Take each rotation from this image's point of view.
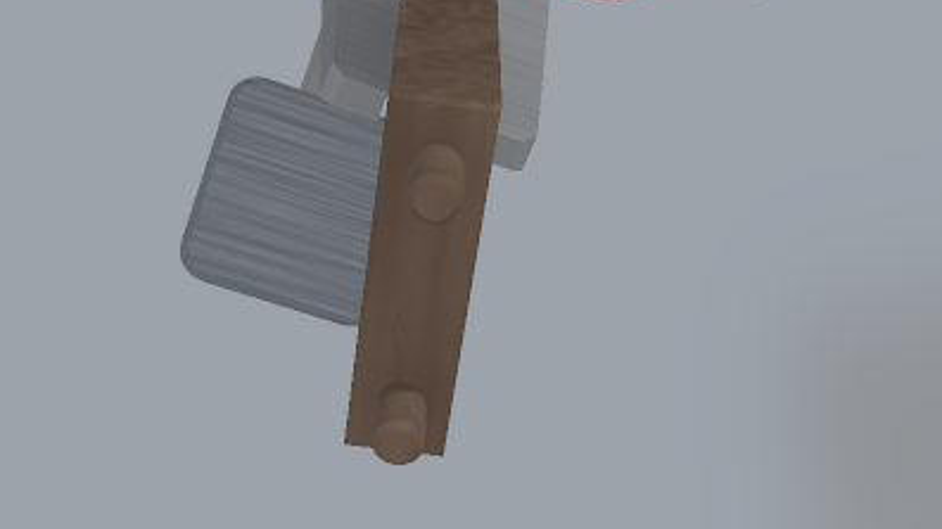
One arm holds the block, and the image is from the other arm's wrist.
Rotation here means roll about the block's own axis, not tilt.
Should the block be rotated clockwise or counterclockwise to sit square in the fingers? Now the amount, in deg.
13° clockwise

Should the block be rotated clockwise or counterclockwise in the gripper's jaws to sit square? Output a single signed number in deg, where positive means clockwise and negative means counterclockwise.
13
